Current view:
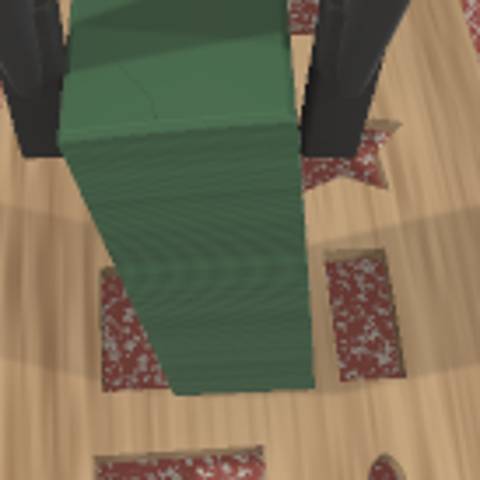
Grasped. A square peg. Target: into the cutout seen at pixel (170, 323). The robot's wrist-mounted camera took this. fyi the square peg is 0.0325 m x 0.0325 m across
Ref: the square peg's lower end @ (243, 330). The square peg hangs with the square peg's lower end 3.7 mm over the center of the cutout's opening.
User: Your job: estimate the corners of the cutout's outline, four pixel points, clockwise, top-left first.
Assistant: (99, 267), (235, 258), (246, 383), (102, 392)
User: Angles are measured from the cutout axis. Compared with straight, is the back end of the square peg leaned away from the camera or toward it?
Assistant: Toward the camera
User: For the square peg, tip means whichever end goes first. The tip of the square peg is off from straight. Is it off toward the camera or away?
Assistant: away
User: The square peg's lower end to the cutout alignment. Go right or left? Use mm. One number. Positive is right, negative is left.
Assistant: -17.4
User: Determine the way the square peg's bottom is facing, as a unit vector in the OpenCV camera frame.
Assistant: [0.15, 0.29, 0.95]
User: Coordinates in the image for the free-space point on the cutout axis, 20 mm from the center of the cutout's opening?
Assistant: (166, 282)
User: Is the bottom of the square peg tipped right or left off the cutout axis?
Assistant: right
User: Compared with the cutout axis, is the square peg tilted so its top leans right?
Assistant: no
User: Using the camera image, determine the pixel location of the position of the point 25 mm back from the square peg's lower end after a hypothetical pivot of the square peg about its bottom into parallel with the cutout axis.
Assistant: (245, 278)
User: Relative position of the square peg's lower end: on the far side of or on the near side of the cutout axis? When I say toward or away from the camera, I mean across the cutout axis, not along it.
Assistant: near side
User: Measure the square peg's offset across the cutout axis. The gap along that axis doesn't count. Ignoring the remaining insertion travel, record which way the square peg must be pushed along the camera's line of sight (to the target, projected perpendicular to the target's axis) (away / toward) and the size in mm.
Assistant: Away, 4.4 mm
